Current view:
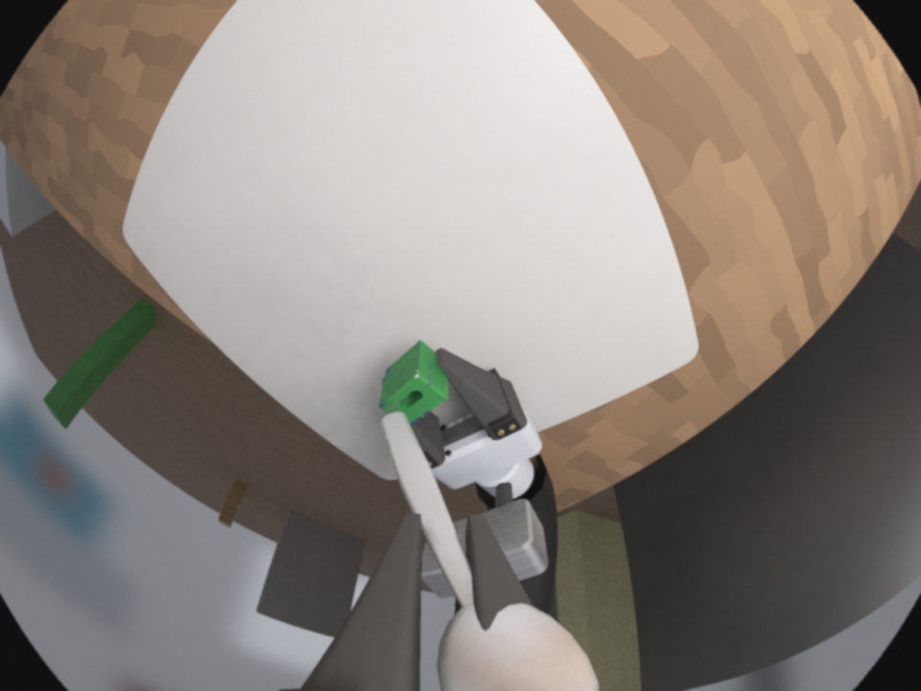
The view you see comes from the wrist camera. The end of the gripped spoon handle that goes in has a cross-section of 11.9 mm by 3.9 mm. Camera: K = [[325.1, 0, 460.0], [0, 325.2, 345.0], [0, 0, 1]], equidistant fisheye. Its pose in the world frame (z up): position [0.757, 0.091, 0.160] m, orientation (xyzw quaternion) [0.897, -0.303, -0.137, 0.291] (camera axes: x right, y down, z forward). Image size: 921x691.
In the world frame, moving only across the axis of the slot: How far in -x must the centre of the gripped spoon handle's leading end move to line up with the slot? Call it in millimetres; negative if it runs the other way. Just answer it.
-1.6

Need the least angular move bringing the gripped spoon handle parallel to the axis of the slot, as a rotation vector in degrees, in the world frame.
[2, -22, 0]

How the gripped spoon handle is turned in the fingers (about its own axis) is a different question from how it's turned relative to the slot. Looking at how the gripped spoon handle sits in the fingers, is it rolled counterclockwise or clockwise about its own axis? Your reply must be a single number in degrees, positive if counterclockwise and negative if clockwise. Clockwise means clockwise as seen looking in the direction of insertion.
16

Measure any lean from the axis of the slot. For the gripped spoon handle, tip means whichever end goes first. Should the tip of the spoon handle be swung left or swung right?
It should be swung right.

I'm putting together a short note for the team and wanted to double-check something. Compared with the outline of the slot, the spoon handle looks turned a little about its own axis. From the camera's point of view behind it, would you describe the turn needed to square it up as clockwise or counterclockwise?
Counterclockwise

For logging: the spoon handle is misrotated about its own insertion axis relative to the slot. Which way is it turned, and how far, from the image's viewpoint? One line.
clockwise 32 degrees

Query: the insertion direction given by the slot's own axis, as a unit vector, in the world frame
[-0.18, 0.00, -0.98]

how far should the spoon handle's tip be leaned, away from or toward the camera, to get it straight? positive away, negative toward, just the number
-19°

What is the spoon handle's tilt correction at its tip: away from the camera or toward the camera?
The tip needs 19° toward the camera.

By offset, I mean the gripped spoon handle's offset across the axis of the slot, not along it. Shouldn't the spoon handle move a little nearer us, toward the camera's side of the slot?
No

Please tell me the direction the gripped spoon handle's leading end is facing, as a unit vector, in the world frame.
[-0.54, -0.03, -0.84]

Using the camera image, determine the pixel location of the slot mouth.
[411, 399]

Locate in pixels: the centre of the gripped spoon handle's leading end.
[391, 415]

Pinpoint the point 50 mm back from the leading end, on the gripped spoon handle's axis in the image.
[416, 478]

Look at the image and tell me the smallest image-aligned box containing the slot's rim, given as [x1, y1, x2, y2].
[399, 390, 422, 408]

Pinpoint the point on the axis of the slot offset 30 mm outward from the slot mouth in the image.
[408, 441]

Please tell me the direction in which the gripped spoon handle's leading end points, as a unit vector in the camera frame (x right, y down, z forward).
[-0.35, -0.24, 0.91]

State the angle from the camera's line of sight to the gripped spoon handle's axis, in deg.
27 degrees

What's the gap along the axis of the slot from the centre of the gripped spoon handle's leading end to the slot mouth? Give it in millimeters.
19.4 mm

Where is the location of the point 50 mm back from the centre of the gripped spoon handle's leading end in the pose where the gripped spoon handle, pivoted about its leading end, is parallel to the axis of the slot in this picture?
[381, 507]

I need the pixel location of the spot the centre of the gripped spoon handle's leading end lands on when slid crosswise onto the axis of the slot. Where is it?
[409, 425]

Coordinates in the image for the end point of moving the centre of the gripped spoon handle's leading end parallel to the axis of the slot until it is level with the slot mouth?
[395, 390]
